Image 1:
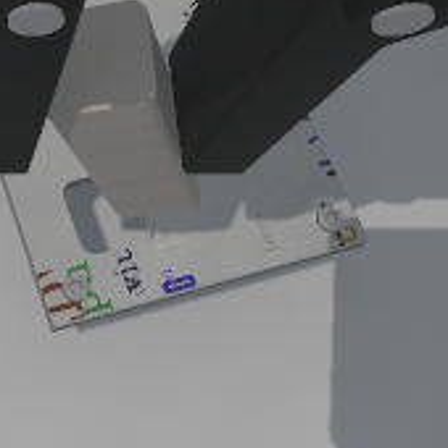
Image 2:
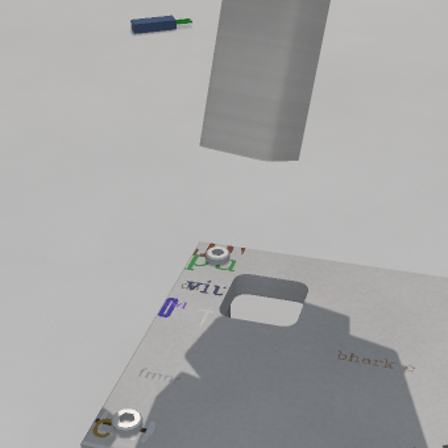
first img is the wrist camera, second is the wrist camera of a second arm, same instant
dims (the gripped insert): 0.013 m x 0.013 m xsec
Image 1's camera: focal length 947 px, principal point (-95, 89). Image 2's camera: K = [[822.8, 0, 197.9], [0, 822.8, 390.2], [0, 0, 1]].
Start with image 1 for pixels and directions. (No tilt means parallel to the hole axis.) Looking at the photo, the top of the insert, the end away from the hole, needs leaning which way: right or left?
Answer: right

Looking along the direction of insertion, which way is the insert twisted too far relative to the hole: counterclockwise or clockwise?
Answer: clockwise

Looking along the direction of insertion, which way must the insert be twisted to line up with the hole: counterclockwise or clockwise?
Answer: counterclockwise

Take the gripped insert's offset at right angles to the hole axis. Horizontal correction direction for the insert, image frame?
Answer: left

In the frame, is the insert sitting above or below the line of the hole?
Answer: Below

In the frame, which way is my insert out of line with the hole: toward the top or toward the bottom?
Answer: bottom

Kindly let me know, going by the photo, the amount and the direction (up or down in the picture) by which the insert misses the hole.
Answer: Down, 3.1 mm
